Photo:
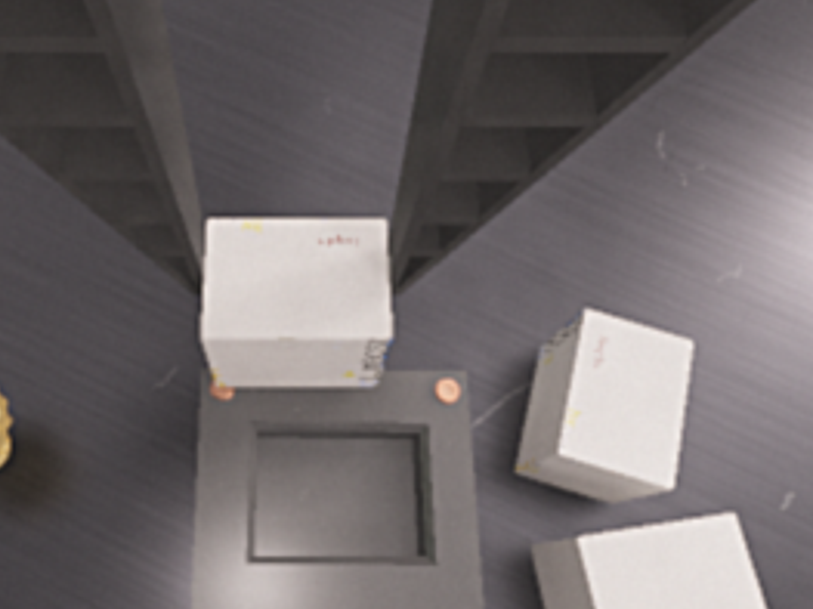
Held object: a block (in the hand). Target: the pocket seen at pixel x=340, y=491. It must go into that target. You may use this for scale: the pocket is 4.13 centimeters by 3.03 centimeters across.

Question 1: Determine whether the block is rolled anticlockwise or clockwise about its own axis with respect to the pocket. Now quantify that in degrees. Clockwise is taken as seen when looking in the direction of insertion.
0°

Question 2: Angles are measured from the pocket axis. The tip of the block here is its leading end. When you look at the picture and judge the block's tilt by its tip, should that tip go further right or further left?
The tip should go further left.

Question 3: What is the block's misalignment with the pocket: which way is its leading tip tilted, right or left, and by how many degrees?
Right, 3 degrees

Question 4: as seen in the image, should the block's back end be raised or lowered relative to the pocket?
it should be lowered.

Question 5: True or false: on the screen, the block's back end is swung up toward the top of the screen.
True

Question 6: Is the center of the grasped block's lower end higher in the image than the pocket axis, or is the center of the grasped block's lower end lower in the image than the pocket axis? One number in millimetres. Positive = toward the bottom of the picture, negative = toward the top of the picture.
-39.3

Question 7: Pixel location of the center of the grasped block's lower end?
(296, 333)

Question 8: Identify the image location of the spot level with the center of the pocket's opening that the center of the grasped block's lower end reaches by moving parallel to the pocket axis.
(296, 337)
